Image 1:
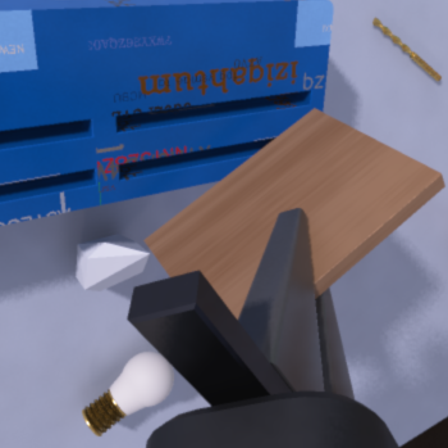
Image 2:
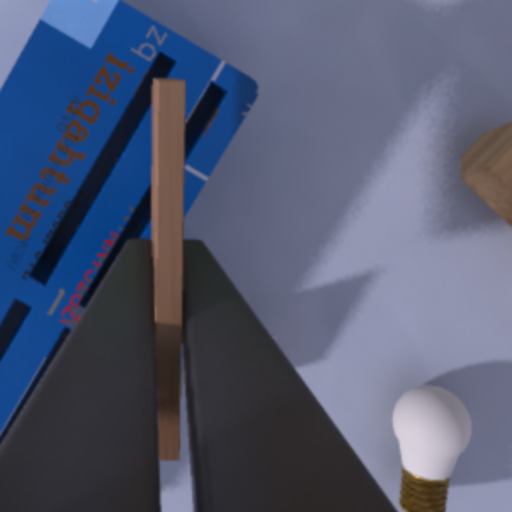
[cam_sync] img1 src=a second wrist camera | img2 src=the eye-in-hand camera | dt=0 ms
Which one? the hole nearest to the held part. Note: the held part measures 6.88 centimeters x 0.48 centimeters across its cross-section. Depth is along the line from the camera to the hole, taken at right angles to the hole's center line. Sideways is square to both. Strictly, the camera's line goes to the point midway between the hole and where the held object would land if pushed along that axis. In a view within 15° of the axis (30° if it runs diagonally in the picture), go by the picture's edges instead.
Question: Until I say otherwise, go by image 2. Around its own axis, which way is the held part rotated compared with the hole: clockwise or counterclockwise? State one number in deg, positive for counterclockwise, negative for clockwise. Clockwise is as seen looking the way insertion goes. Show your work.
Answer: Across its leading end, its midline runs from [151, 217] to [170, 217]
Matched to the hole, that would run from [152, 212] to [169, 222]
So it's rolled about 30° counterclockwise
Answer: 30
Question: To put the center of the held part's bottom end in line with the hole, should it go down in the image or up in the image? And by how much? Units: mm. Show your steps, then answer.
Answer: Leading end at [160, 217], hole at [152, 200]
Gap along the axis ≈ 12.0 mm
Pushed straight in, it lands at [158, 208]
Its miss has a component of 8.6 px down in the image
Scale that way ≈ 3.73 px/mm
Offset = 8.6 / 3.73 = 2.3 mm
Answer: Up, 2.3 mm
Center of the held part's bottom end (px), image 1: [235, 176]
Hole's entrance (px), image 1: [221, 154]
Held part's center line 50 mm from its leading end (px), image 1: [328, 254]
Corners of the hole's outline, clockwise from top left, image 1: [119, 165], [307, 132], [306, 145], [120, 180]
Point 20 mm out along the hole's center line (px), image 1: [251, 178]
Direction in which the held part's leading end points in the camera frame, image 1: [-0.50, -0.38, 0.78]
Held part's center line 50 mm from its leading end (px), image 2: [167, 267]
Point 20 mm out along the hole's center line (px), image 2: [155, 214]
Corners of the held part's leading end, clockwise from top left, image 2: [152, 78], [172, 78], [168, 350], [149, 349]
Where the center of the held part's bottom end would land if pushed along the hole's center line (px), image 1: [218, 162]
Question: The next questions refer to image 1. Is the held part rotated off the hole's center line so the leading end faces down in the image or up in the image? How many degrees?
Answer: 0°
